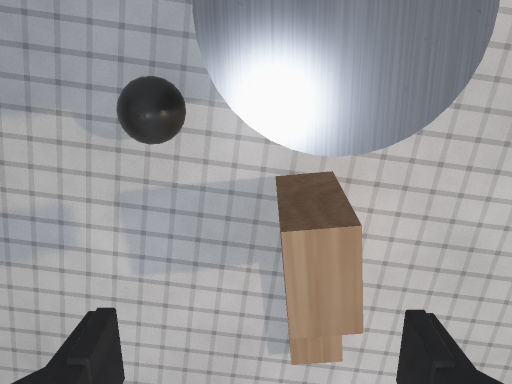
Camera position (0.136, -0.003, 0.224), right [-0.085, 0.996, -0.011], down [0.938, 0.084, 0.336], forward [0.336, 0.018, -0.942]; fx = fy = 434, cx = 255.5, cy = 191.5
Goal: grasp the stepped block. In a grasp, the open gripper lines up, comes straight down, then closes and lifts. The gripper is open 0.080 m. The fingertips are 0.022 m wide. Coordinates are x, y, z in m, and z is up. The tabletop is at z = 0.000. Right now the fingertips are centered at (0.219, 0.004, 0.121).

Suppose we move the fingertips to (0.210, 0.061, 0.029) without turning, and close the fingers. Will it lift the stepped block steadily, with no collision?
No

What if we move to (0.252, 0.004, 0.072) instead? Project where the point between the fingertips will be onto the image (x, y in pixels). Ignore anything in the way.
(253, 331)

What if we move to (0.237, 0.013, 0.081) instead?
(277, 316)

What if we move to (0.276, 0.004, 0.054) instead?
(249, 348)
